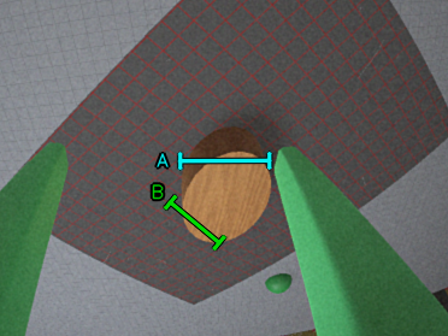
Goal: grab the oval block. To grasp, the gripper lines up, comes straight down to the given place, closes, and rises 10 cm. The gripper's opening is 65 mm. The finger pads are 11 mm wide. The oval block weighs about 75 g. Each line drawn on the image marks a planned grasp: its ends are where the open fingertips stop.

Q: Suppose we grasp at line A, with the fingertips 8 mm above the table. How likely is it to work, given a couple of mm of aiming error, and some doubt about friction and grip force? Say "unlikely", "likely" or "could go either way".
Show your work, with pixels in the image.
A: Open fingertips: (180, 161) and (269, 160)
Way in: clear.
The fingers overlap it by 20 mm from their tips.
Width at the pads: 57 mm
Once gripped, the pads press on it about 15° from head-on.
Weight: about 75 g
Center of mass: (224, 189), 22 mm horizontally from the middle of where it's gripped
The pads can hold that.
Answer: likely
